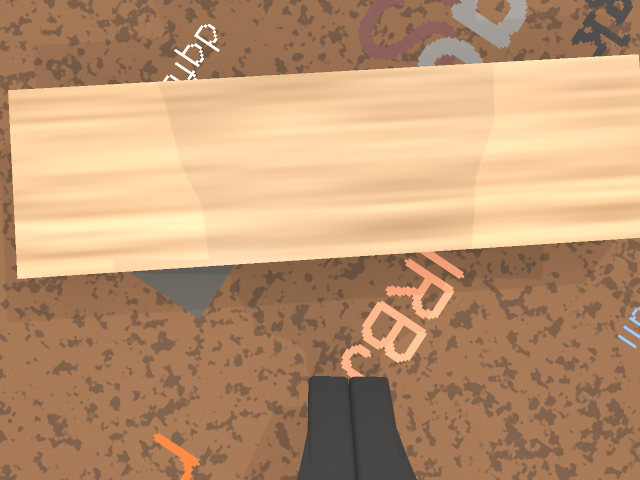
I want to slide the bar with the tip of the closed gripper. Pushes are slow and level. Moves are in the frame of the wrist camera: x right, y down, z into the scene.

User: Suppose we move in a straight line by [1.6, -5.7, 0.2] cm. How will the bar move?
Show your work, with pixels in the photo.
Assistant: The push goes from [347, 393] to [410, 162].
In the photo, it goes mostly up.
The center of mass is at [332, 169].
The push's line passes right of the center of mass.
Pushing up, right of the center of mass, turns it counterclockwise.
Answer: It slides, and turns counterclockwise by about 20° (seen from above).
